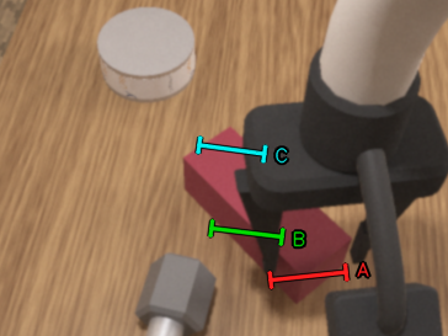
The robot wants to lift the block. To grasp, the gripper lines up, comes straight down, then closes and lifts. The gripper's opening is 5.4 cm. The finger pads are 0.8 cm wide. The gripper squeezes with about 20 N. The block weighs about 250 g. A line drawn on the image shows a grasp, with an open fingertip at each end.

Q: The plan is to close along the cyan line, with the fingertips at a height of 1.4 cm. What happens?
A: A finger catches its edge, and pushes it aside.
